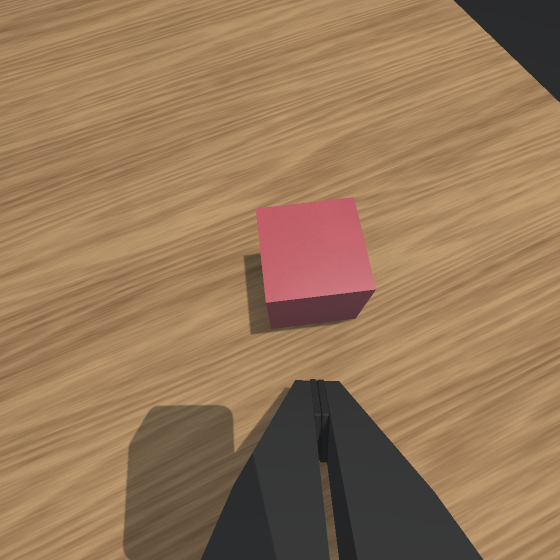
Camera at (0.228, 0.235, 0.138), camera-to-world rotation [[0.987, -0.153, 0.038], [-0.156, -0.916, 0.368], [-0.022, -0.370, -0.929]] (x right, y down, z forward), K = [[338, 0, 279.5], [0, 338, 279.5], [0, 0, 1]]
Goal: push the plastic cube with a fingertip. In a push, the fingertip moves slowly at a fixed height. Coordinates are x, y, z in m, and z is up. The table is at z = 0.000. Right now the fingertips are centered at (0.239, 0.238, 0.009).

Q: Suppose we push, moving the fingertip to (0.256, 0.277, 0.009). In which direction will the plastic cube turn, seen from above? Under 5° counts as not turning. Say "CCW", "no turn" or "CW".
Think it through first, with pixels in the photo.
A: The push goes from (316, 400) to (339, 290).
In the photo, it goes mostly up.
The center of mass is at (309, 267). Projected to the push's height, it's at (308, 276).
The push's line passes right of the center of mass.
Pushing up, right of the center of mass, turns it counterclockwise.
Answer: CCW

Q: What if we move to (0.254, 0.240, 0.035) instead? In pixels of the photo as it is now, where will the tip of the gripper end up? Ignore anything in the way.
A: (373, 380)
